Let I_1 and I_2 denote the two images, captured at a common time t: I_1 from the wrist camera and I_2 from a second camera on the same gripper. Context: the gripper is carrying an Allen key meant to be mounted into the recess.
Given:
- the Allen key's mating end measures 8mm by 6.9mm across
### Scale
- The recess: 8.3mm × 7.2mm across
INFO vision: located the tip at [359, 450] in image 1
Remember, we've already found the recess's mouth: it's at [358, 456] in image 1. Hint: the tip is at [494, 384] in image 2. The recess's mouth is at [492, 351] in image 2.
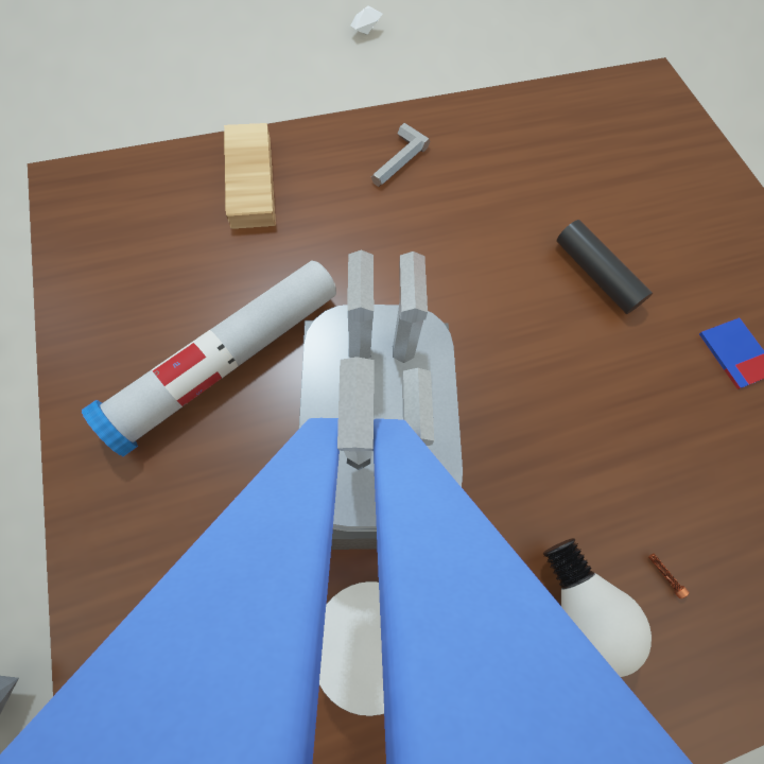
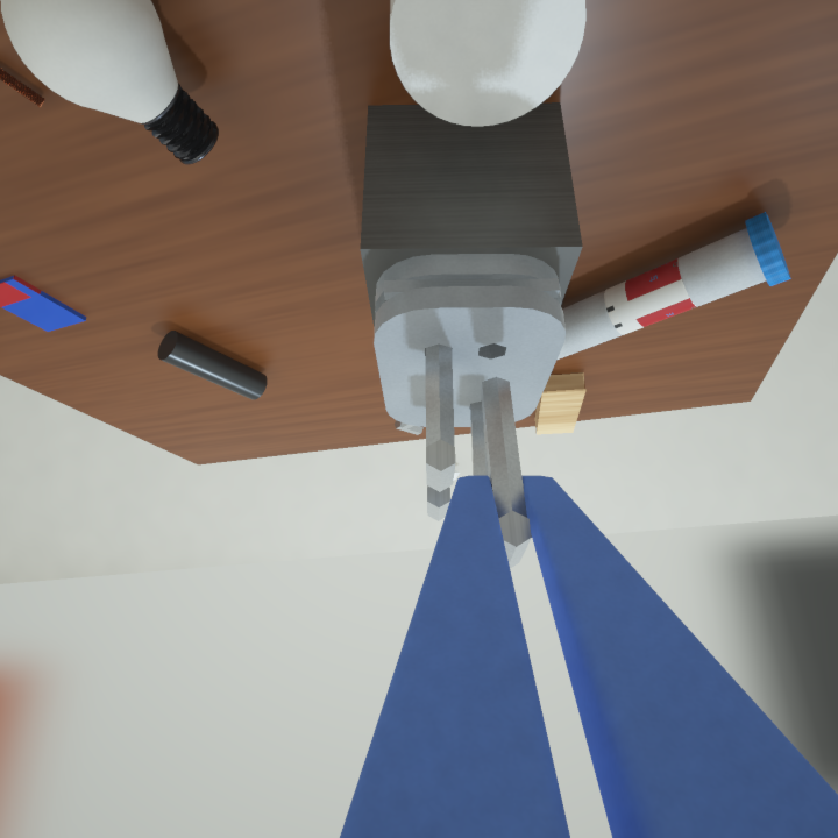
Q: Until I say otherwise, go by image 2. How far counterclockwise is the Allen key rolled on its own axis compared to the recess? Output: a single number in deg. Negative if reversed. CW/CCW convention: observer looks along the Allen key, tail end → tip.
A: -1
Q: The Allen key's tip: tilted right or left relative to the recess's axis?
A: left
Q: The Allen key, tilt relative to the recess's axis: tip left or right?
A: left
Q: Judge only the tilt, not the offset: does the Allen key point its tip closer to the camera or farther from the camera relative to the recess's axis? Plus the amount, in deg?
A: farther, 8 deg
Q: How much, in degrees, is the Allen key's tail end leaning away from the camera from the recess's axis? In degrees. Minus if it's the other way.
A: -8
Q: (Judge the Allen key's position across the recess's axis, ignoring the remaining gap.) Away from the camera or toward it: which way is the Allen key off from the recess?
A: toward
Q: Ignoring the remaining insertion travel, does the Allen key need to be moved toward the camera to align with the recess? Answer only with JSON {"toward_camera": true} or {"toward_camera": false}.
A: {"toward_camera": false}
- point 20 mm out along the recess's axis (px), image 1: [359, 438]
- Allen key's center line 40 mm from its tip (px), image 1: [355, 429]
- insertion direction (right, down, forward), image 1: [-0.06, 0.39, 0.92]
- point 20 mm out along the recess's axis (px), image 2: [496, 421]
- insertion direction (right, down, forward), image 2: [-0.01, -0.92, 0.40]
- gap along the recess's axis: 10 mm
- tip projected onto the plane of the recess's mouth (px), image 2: [492, 350]
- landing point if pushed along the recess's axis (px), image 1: [358, 458]
